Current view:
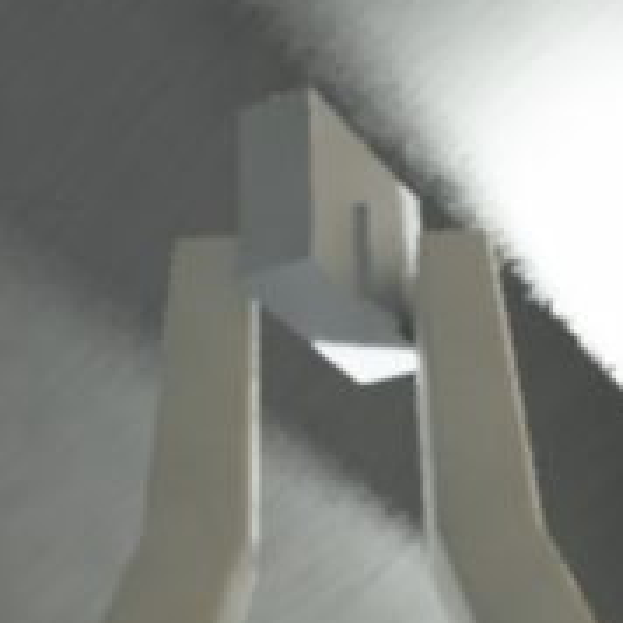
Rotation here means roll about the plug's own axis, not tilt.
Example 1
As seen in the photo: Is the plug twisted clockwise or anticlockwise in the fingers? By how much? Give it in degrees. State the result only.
Anticlockwise, 28°
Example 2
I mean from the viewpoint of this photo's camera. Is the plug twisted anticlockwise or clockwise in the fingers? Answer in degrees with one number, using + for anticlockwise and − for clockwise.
28
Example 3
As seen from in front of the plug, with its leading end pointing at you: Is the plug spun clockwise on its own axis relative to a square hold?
Yes
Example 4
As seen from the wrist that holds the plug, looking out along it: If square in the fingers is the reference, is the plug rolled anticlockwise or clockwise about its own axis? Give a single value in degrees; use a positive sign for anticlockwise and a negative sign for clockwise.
28
